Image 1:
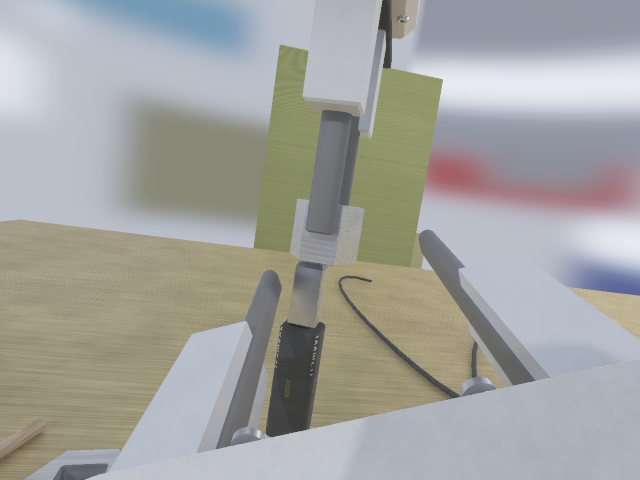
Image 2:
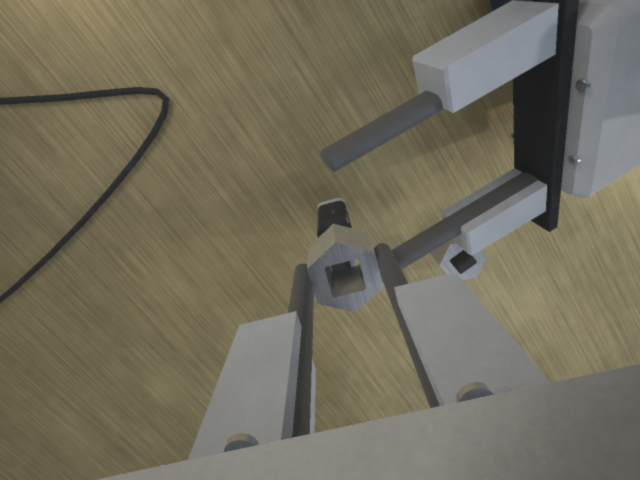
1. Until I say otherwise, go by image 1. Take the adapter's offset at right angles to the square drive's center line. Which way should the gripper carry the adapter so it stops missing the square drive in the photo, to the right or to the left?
It should carry it to the left.
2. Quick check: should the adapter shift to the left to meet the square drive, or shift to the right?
It should shift to the left.
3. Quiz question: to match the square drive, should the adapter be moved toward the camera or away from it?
Away from it
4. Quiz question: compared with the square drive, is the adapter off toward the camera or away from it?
Toward it
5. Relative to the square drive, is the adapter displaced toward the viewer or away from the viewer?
Toward the viewer
